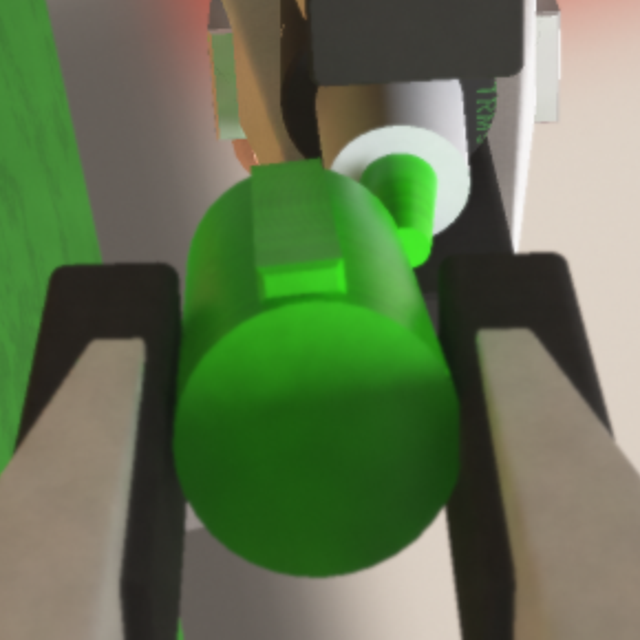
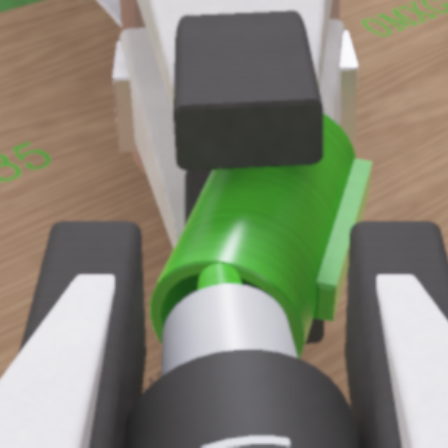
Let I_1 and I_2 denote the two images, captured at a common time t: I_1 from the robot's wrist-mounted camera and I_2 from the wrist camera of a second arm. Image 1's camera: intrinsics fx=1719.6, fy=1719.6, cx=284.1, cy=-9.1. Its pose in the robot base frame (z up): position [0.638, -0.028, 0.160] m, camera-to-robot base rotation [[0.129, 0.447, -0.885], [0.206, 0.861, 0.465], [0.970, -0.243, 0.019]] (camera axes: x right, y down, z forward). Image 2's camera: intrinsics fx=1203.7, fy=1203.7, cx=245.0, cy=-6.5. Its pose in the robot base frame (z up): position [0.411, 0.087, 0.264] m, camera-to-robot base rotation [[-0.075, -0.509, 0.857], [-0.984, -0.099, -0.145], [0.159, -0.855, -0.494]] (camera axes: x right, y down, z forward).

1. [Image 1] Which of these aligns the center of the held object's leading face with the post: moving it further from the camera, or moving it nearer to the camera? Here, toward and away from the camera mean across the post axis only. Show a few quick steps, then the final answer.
Image 1: leading end at [296, 271], post at [405, 248]
Image 2: leading end at [225, 327], post at [219, 280]
Let g be the gap along the axis, d the offset away from image 1's camera, and s the offset to the right in image 1
s ≈ -9.8 mm
In image 1 it looks 1.0 mm out along the axis: 0.6 g + 0.8 d + 0.04 s = 1.0
In image 2 it looks 0.1 mm across the axis (right is positive): -0.99 d + 0.1 s = 0.1
Solving: g = 3.8 mm, d = -1.1 mm
=> further
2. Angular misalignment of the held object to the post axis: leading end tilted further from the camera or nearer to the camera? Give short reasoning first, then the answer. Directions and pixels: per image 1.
If it were straight, the held object would be seen about 38° from end-on
It's seen about 18° from end-on
Its tail end leans 38 - 18 = 20° nearer to the camera, so its leading end points further from the camera
=> further
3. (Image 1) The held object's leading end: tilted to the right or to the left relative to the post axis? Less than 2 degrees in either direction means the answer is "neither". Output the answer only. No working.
left
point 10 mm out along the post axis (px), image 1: [413, 319]
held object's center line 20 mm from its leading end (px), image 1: [307, 351]
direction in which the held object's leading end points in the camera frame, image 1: [-0.03, -0.14, 0.99]
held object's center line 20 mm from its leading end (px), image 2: [264, 228]
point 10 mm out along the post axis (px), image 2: [212, 229]
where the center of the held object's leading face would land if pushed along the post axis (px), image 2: [227, 348]
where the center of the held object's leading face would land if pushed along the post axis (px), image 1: [296, 245]
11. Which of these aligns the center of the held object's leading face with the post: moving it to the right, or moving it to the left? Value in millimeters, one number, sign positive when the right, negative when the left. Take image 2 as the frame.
-0.1
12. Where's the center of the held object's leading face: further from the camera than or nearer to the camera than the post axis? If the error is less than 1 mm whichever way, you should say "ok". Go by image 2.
further
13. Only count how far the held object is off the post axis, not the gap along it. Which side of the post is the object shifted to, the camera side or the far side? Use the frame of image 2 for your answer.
The far side, 9.9 mm.
